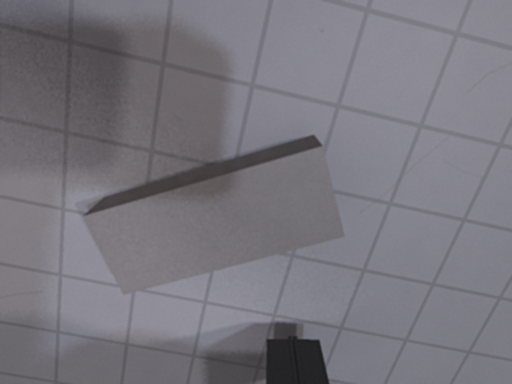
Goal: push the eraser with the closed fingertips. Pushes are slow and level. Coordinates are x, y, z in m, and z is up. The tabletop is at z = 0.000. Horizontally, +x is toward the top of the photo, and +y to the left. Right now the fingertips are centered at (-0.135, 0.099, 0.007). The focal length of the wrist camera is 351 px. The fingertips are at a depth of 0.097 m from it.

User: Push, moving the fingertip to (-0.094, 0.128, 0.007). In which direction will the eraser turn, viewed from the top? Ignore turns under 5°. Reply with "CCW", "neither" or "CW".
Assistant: CW
